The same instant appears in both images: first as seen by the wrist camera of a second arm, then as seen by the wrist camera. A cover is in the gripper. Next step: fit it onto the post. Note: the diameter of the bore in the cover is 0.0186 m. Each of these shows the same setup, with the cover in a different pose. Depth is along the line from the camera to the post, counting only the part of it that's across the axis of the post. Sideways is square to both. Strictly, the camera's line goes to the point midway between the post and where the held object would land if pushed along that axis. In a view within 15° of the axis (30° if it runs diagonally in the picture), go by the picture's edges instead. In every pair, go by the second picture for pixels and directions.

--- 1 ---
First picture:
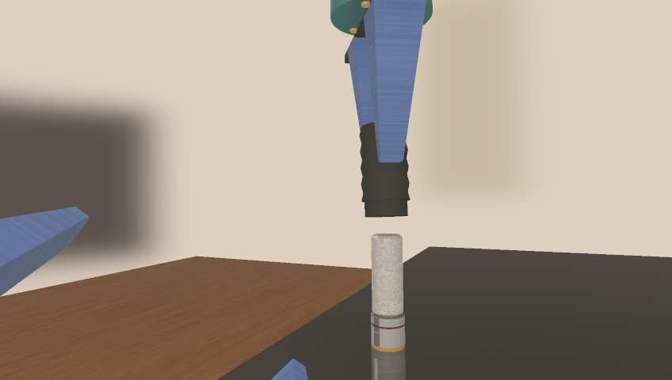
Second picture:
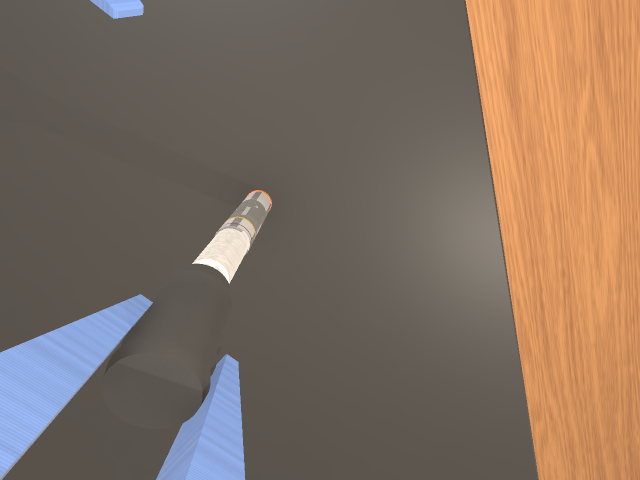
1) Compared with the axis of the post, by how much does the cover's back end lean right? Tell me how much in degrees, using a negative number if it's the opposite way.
4
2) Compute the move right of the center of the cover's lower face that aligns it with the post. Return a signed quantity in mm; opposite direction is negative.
0.0
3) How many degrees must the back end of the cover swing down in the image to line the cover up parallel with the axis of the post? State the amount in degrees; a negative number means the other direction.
-3

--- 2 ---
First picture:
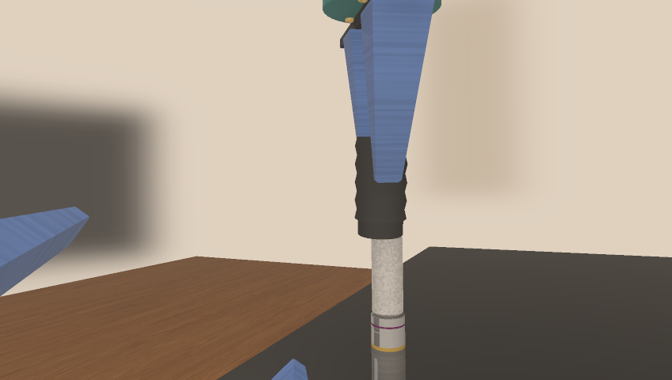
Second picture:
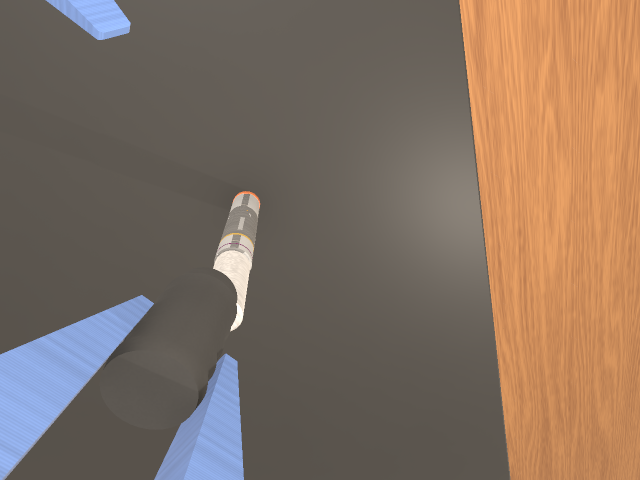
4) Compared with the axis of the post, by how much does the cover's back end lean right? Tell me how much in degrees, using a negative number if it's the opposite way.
-7
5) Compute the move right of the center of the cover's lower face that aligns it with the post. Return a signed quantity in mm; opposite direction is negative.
7.5
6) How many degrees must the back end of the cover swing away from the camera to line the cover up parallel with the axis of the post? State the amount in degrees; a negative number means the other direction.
3

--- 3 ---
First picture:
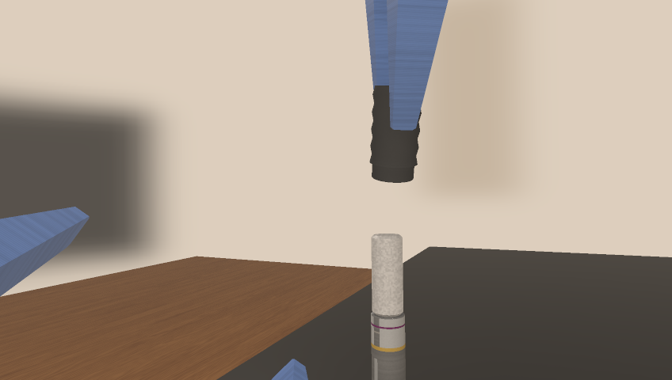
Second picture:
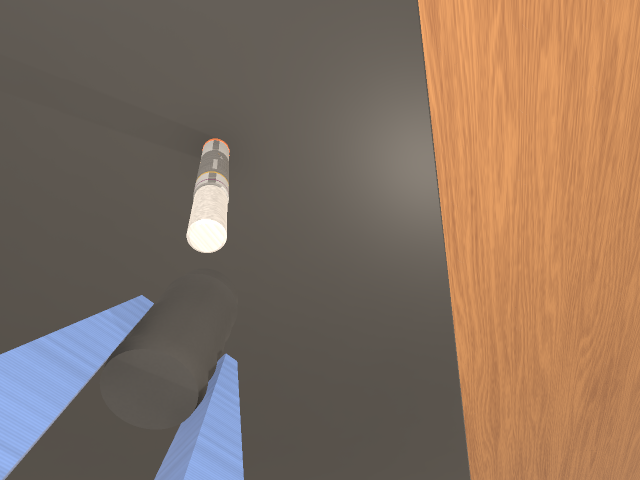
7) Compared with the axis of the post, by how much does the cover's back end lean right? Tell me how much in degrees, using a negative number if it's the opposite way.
-14
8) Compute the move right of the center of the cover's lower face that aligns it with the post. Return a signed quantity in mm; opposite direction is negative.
-2.3
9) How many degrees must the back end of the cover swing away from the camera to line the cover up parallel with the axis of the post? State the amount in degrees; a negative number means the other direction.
8

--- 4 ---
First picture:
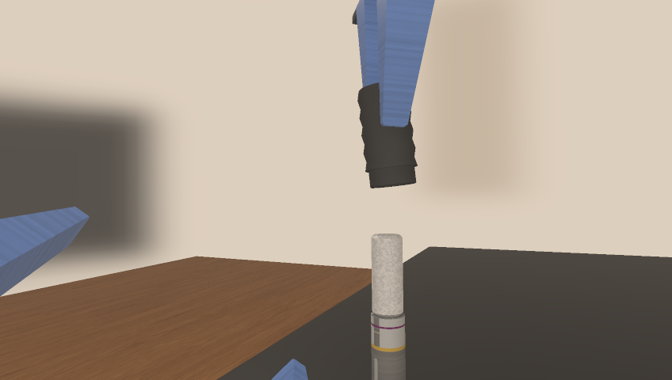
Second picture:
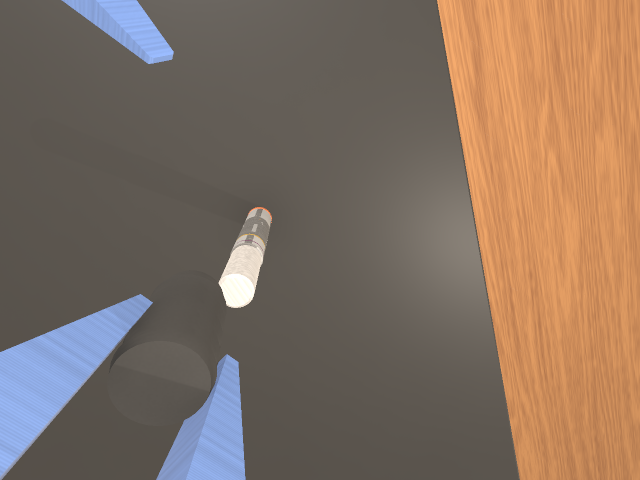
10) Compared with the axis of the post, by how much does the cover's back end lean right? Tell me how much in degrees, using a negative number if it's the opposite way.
4
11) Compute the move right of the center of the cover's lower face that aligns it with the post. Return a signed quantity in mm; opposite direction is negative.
15.1
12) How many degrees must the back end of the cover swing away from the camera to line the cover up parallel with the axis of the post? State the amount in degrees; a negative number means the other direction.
4

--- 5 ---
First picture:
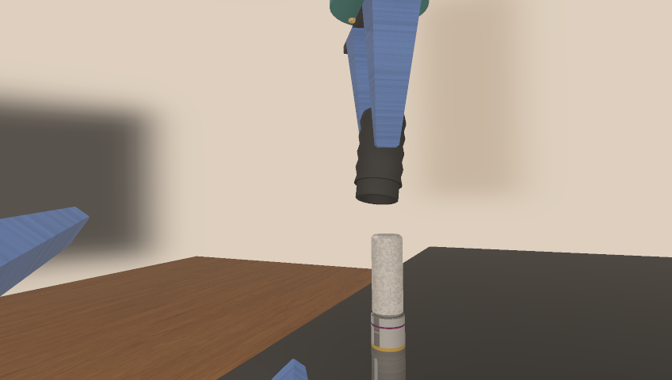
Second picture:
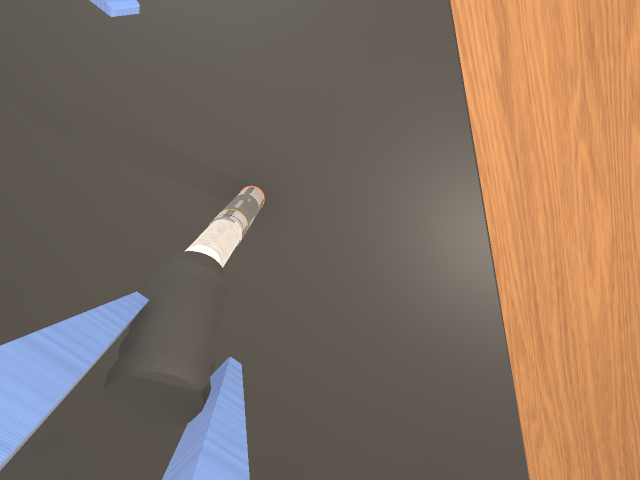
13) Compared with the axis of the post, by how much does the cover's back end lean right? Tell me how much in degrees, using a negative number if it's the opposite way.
4
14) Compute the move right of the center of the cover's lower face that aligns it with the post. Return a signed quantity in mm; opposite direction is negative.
-3.7
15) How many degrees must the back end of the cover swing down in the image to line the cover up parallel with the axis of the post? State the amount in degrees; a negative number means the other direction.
-16

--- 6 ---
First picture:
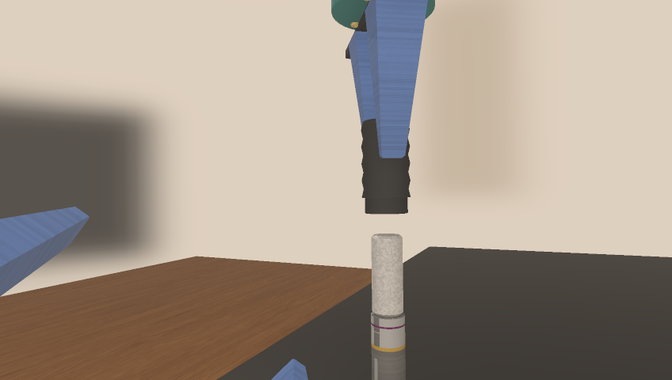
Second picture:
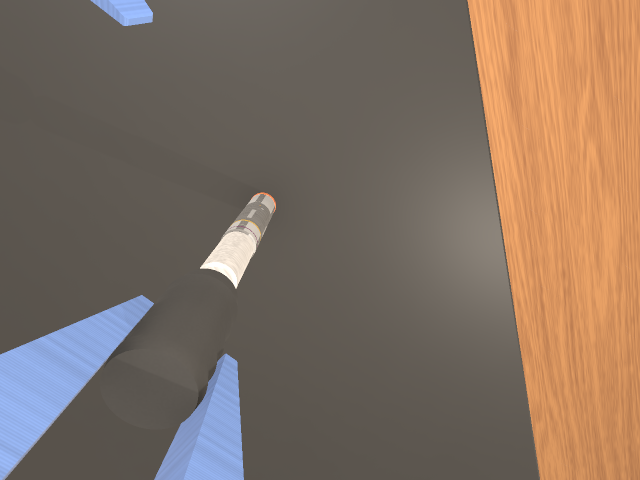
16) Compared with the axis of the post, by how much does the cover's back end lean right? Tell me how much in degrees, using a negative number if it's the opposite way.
0
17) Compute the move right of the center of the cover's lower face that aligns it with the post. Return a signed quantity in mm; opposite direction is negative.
0.0
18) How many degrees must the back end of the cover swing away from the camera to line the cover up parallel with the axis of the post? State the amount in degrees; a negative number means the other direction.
0
